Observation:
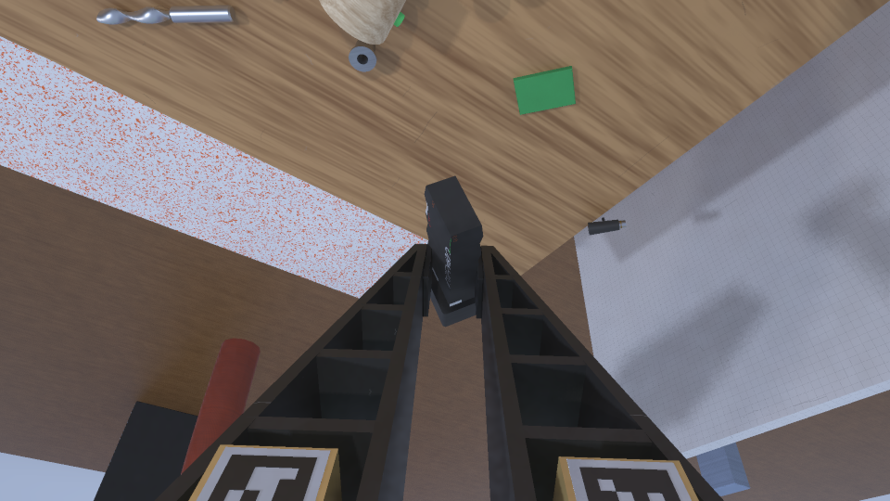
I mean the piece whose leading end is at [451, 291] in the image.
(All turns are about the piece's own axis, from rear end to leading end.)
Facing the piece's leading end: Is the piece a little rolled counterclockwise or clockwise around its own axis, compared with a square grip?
Clockwise
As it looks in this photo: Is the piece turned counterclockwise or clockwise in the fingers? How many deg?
Counterclockwise, 25 deg
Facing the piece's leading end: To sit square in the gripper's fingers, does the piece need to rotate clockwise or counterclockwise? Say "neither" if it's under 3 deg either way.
Counterclockwise
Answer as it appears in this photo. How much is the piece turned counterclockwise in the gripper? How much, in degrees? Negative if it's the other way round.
25
